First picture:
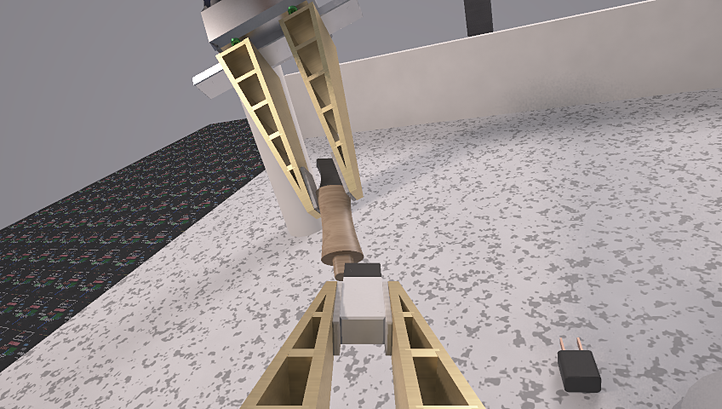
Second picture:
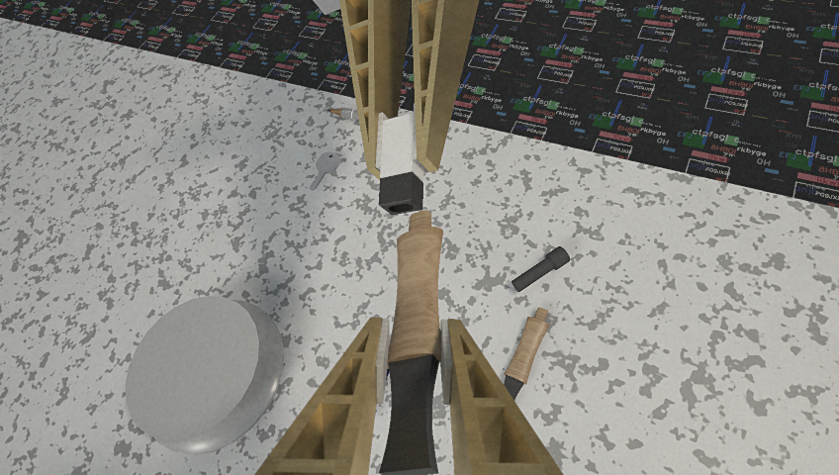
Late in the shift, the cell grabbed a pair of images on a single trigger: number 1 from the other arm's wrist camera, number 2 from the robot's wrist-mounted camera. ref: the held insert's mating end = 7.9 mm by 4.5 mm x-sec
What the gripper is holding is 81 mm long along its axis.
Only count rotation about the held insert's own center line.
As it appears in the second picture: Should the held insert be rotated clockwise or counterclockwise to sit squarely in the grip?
Clockwise
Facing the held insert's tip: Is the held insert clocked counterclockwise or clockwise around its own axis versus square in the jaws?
Clockwise
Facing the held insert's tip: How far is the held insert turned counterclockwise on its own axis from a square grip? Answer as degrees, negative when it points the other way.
-26.6
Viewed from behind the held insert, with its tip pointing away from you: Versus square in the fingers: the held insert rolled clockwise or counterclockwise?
Counterclockwise
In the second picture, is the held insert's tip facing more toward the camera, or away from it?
Away
